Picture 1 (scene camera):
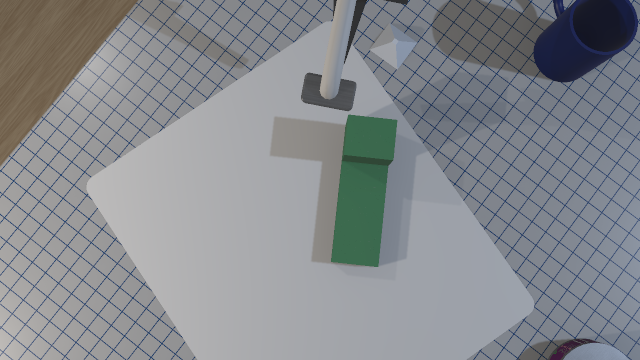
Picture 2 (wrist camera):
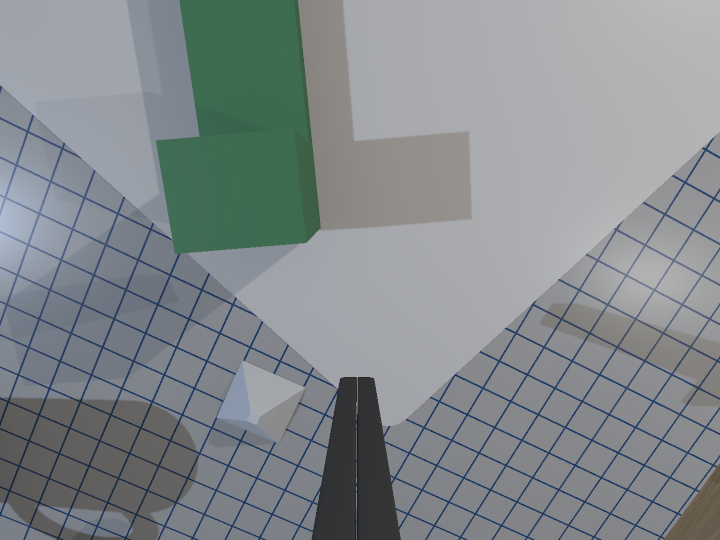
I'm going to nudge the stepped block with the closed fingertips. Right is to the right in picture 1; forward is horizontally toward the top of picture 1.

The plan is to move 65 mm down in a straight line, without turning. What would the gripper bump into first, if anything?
Nothing
